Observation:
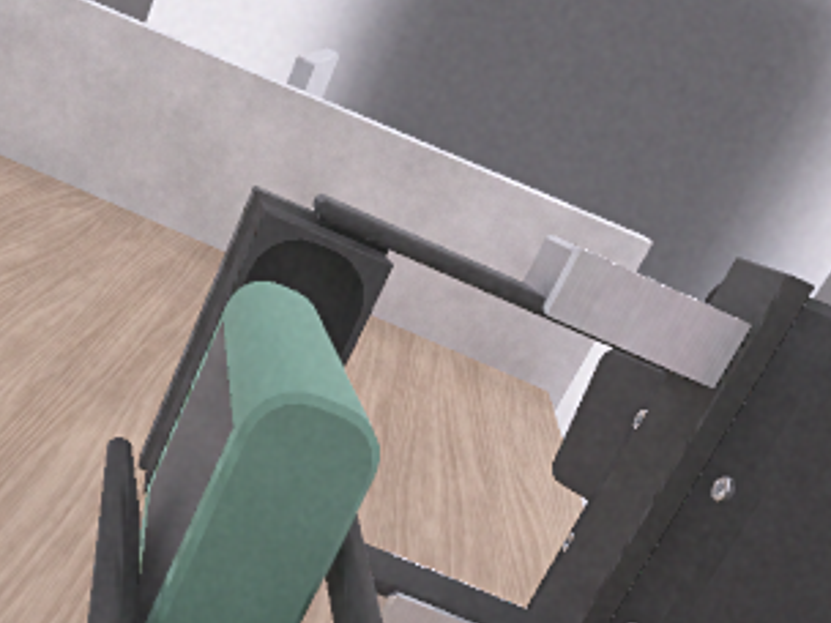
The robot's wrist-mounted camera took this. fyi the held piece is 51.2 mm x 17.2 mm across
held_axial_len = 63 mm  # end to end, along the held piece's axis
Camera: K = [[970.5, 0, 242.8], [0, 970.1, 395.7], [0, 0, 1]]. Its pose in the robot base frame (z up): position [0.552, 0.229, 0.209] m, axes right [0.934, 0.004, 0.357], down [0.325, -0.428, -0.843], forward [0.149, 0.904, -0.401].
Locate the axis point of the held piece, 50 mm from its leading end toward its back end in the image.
(240, 539)

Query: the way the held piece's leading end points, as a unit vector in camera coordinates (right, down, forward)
[-0.04, -0.32, 0.95]

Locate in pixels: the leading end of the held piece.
(229, 413)

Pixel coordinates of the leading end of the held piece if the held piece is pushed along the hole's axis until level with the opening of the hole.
(228, 397)

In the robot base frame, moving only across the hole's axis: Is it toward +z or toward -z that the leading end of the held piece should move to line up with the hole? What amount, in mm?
+z, 5.0 mm

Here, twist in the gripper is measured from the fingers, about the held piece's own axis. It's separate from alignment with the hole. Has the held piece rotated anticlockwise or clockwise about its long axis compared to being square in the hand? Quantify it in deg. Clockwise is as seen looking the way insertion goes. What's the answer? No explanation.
Clockwise, 26°

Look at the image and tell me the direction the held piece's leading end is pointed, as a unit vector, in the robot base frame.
[0.00, 0.99, -0.13]

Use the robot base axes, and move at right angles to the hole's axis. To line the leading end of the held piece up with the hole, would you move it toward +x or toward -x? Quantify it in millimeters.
+x, 5.4 mm

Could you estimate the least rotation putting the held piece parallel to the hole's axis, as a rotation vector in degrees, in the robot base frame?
[0, 0, 0]

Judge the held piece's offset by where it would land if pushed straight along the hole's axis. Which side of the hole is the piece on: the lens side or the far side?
the far side

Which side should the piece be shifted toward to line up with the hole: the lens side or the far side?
the lens side

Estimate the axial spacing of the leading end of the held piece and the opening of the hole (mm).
9.3 mm

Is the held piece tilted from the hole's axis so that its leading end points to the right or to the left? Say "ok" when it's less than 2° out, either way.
ok
